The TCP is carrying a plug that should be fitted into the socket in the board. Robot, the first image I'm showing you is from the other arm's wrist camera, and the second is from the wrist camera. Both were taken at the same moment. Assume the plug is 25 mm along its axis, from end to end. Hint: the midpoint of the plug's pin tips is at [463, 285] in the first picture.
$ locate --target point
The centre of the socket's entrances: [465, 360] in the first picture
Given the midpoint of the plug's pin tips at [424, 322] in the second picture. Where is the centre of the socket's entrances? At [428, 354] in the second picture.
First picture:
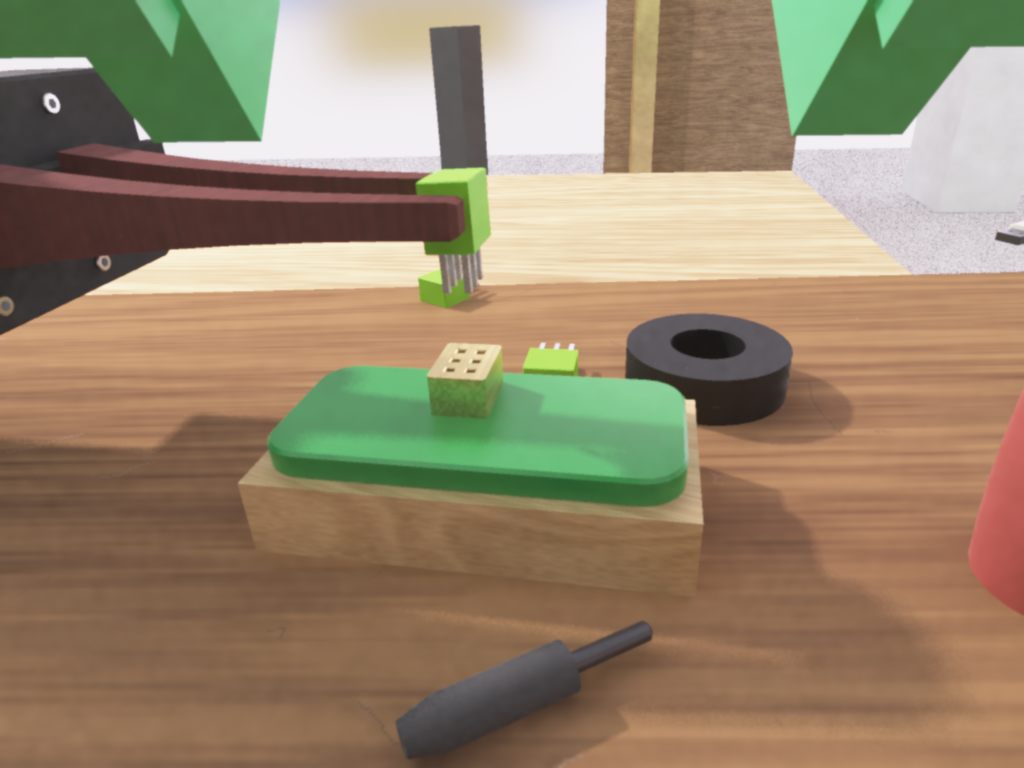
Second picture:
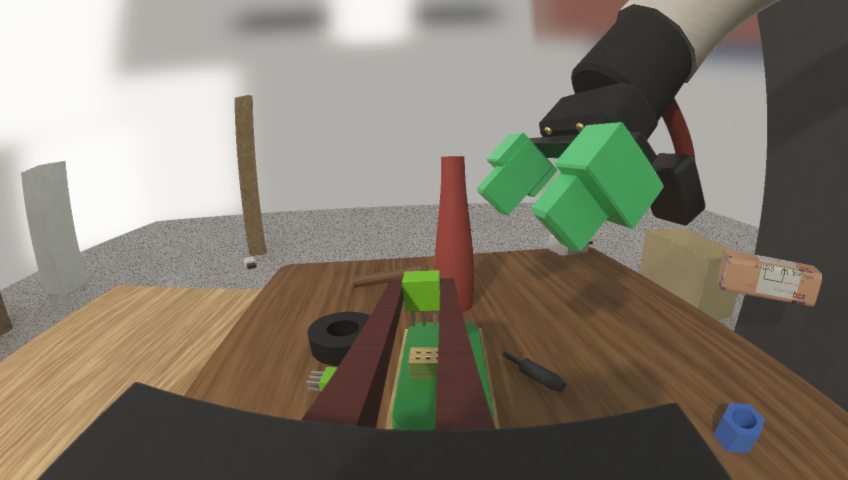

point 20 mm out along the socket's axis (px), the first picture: [459, 281]
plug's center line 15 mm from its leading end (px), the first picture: [456, 220]
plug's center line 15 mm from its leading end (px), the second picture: [422, 294]
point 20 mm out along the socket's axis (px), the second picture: [427, 320]
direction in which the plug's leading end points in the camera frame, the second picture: [0.06, 0.95, 0.30]
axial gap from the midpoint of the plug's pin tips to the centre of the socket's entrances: 18.6 mm
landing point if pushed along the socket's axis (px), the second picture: [425, 354]
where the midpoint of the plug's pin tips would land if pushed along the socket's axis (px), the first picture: [469, 358]
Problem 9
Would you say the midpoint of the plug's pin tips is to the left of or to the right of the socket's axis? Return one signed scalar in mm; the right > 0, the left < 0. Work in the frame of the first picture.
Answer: +1.0
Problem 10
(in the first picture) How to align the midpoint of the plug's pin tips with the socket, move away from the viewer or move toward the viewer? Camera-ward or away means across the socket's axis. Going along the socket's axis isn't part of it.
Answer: toward
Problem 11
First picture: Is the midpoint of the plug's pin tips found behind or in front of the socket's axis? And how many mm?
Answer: 1.2 mm behind
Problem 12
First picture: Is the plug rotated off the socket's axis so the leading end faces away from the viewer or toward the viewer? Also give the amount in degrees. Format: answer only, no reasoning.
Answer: 2° toward
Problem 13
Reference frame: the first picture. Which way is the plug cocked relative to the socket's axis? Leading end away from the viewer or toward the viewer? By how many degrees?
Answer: 2° toward
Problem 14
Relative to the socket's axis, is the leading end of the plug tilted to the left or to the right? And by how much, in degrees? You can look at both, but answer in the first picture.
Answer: 2° right
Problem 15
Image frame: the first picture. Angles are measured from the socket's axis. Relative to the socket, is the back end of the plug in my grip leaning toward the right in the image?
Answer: No
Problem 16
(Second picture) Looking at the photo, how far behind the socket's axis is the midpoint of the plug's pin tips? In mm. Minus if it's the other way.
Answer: +0.7
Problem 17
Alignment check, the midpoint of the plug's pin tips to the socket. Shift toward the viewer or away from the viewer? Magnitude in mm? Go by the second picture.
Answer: 0.7 mm toward
